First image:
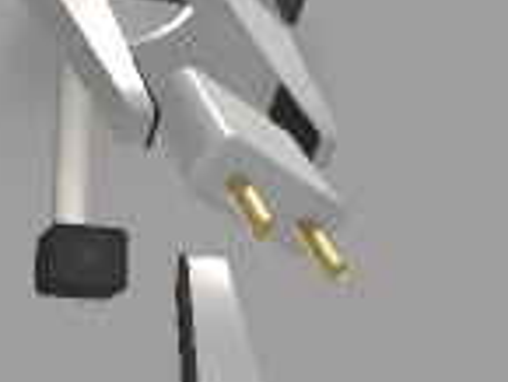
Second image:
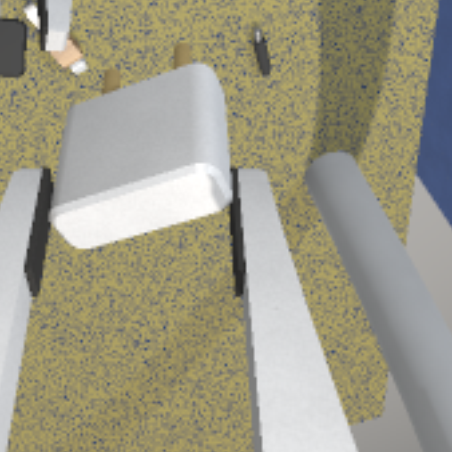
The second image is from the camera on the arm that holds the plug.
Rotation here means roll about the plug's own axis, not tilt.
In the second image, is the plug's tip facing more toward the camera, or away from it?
Away
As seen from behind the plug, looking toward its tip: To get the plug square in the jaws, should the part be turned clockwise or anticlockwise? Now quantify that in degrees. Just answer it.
Clockwise, 23 degrees
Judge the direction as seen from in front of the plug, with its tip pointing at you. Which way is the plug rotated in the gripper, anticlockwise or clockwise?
Clockwise
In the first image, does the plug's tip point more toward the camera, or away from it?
Toward
